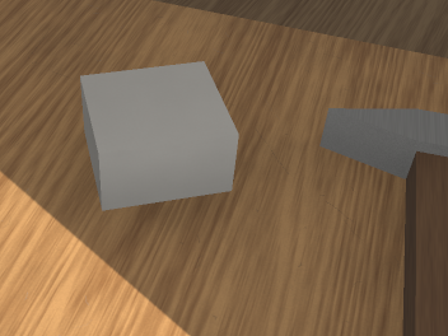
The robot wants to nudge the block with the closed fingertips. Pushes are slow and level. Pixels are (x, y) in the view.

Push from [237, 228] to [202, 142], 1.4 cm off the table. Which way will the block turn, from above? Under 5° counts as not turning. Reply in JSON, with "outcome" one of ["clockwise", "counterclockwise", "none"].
{"outcome": "counterclockwise"}
